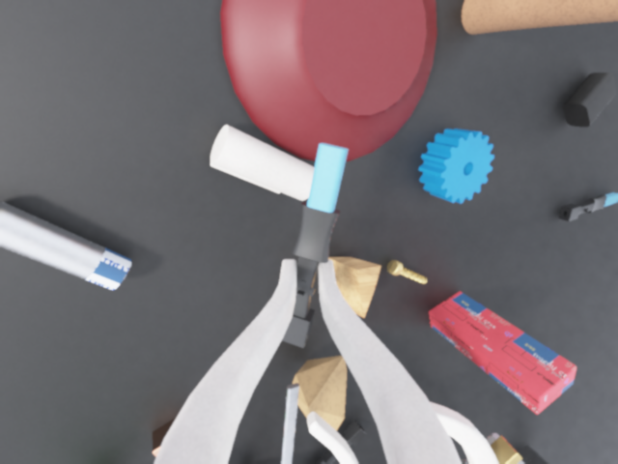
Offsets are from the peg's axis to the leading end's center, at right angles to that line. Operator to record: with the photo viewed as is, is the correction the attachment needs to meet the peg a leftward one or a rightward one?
Rightward

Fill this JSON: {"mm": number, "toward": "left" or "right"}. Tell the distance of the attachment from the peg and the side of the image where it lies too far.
{"mm": 2, "toward": "left"}

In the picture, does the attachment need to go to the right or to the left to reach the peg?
It needs to go to the right.

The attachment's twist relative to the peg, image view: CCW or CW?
CW

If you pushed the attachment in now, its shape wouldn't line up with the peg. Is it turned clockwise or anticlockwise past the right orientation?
It's turned clockwise past it.

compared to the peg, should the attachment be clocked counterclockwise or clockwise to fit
counterclockwise

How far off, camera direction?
7 mm too far from the camera.

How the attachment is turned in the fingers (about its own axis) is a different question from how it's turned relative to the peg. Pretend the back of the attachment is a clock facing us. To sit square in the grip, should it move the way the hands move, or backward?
It should move backward, 15°.

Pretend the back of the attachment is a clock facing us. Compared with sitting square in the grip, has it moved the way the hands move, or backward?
It has moved the way the hands move, 15°.

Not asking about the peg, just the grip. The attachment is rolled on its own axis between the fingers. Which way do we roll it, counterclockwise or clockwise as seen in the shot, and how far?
Counterclockwise, 15°

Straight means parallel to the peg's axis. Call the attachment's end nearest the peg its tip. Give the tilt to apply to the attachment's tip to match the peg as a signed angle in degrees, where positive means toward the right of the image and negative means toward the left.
+6°

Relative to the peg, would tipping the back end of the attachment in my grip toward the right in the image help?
No
